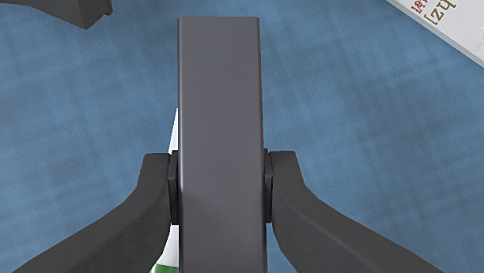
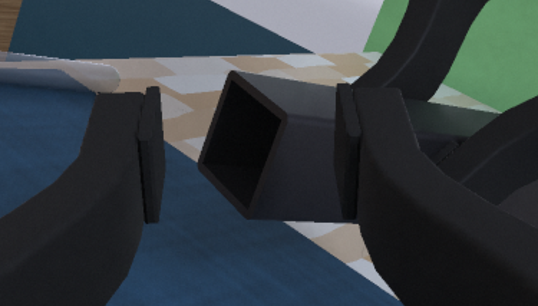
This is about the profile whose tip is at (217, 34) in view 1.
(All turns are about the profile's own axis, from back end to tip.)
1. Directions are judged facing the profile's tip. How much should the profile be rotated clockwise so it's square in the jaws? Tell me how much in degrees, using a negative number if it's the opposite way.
+2.0
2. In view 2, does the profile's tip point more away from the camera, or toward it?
toward
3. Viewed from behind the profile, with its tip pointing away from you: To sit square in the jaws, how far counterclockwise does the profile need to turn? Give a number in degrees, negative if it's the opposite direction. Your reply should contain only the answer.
+2.0
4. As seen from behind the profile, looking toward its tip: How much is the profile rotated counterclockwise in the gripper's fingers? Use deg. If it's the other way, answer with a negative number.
-2.0
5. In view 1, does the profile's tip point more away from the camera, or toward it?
away
